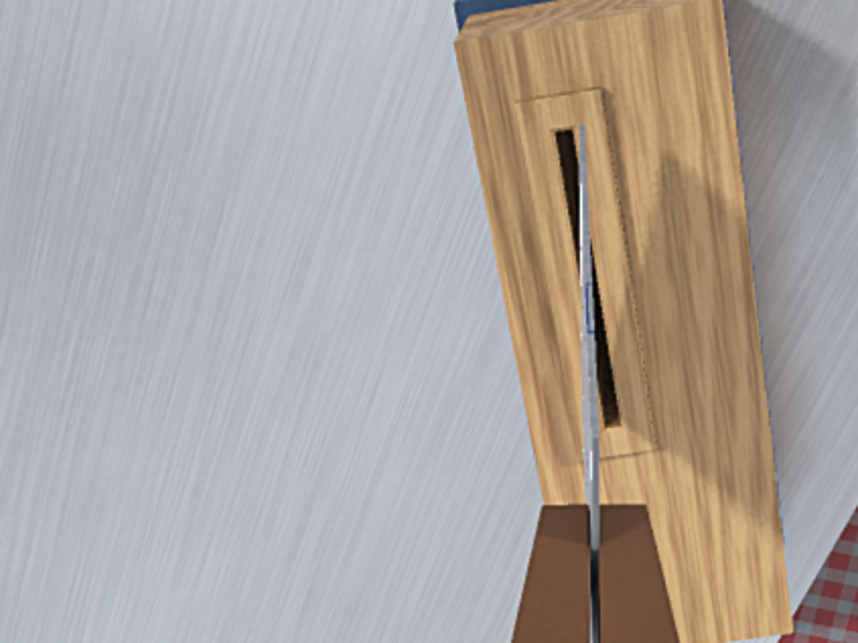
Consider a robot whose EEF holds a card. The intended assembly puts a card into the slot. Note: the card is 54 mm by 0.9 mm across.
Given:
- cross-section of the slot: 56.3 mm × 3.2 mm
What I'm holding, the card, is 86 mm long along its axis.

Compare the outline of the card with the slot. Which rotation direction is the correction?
Counterclockwise

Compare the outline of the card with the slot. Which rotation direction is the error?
Clockwise

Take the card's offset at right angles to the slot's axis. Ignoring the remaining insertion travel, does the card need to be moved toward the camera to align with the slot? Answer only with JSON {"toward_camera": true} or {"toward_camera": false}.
{"toward_camera": false}

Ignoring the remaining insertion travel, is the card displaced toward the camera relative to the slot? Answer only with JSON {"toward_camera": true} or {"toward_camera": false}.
{"toward_camera": true}

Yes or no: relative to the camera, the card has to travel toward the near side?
No

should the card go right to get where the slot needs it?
yes

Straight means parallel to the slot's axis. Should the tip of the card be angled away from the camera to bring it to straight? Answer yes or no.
yes

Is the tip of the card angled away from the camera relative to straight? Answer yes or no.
no

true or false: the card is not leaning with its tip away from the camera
true
